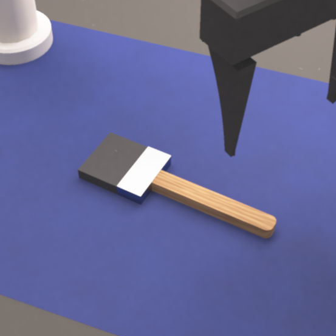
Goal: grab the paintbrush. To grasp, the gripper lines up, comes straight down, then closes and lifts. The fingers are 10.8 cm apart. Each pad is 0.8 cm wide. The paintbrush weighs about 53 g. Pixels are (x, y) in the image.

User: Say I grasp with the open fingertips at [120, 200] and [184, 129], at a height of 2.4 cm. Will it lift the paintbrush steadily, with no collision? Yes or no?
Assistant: No
